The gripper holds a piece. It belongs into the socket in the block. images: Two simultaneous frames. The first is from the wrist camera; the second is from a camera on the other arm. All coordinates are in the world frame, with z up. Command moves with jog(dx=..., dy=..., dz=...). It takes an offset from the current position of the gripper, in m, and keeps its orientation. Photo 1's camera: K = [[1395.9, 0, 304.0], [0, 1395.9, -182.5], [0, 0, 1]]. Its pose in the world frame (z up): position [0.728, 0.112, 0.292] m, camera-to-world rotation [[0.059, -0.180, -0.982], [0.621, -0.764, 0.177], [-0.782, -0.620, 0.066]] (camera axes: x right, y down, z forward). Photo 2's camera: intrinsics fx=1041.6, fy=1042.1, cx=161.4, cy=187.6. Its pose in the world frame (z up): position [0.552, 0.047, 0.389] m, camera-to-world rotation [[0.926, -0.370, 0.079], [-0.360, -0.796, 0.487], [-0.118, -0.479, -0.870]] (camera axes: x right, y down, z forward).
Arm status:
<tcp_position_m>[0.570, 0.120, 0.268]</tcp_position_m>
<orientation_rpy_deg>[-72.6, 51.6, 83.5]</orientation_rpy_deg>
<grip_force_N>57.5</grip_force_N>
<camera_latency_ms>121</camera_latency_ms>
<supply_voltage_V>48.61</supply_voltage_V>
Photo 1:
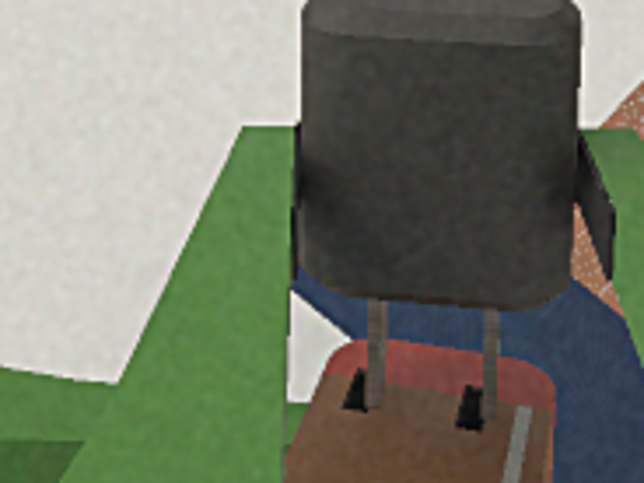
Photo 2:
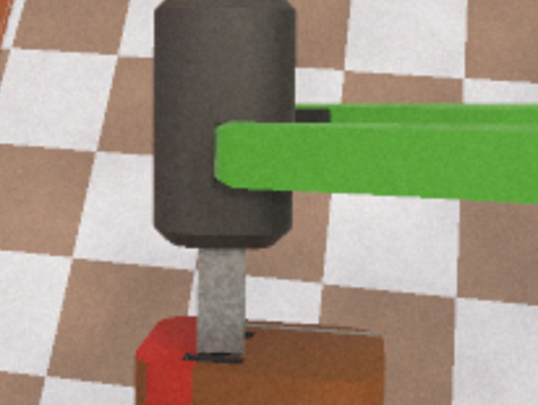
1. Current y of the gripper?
0.120
